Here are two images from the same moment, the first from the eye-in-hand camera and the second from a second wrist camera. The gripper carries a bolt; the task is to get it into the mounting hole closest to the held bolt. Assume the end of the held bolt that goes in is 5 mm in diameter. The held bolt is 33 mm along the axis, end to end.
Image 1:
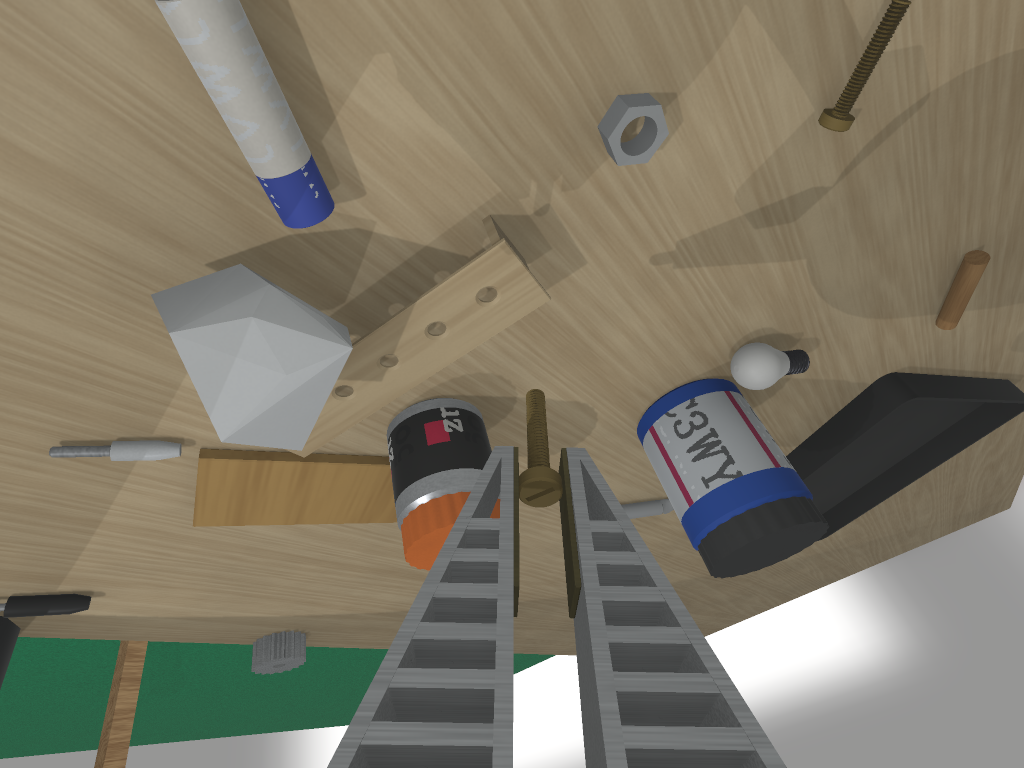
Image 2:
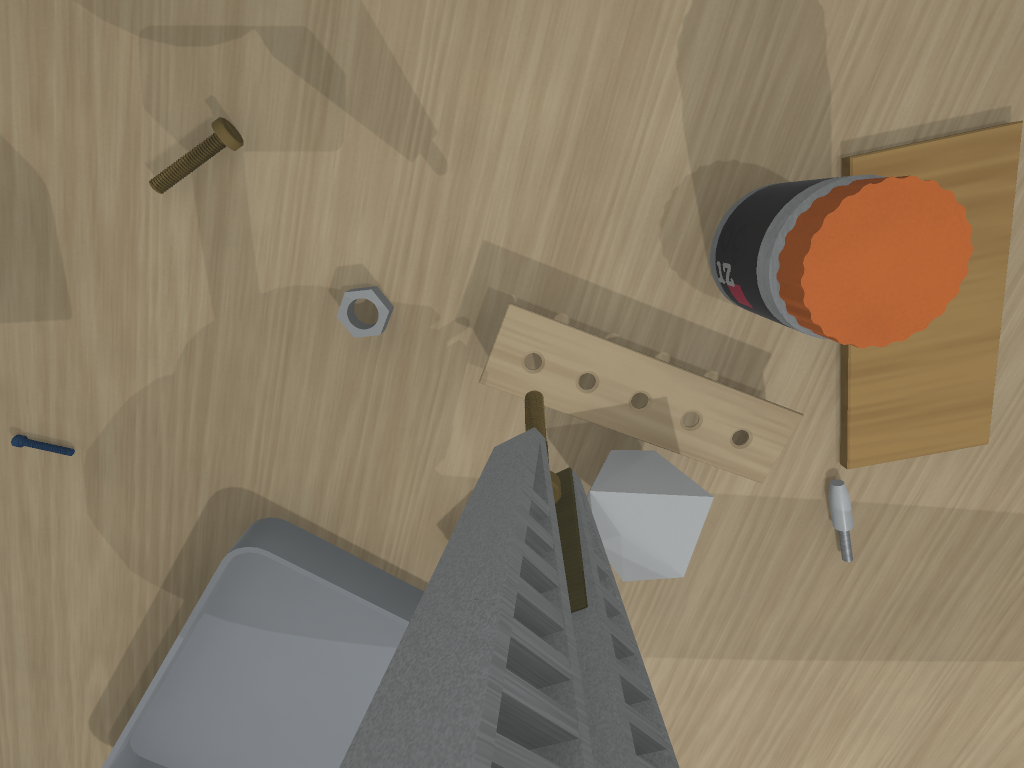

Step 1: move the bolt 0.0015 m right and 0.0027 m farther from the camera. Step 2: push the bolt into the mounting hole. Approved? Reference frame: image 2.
Not yet. Swing the bolt's tail end 4 degrees right and 19 degrees closer to the camera, pivoting on its tip. Then make that move, and slide it straight in.
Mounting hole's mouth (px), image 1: (488, 296)
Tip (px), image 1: (535, 395)
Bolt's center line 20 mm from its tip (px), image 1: (538, 451)
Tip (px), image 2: (534, 397)
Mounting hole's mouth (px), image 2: (533, 362)
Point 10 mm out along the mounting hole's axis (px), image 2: (534, 371)
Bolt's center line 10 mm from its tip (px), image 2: (535, 423)
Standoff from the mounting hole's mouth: 0.0409 m
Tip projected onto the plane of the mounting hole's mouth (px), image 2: (527, 355)
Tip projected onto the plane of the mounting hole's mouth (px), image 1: (498, 294)

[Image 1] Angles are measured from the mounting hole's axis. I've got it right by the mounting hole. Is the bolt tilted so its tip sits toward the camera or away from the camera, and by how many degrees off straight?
Tip away from the camera, 16°

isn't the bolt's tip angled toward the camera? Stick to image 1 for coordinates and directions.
no
